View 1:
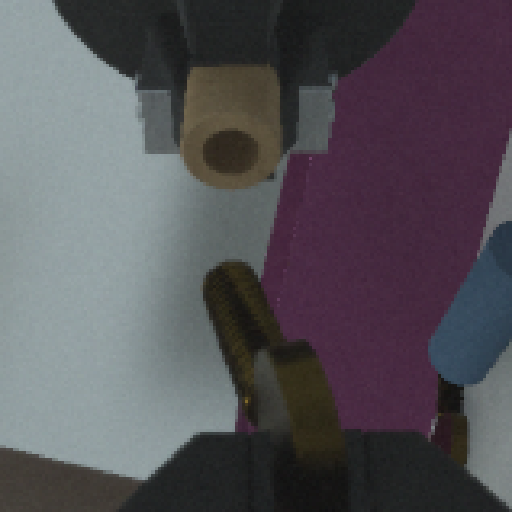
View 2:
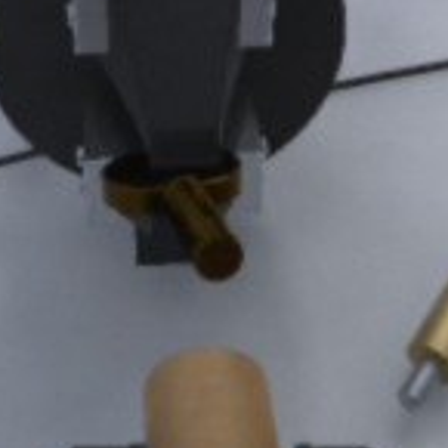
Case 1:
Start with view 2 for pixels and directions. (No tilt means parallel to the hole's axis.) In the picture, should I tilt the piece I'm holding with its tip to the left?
Yes
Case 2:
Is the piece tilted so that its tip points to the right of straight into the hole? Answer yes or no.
yes
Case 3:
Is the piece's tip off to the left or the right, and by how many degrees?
The right, 11°
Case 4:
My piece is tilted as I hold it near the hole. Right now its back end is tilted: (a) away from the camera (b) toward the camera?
a
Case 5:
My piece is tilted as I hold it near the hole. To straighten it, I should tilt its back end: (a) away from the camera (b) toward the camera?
b
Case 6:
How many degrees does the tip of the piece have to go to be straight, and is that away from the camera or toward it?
14°, away from the camera
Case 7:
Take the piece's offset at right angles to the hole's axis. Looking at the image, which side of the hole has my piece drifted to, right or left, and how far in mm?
Right, 4 mm
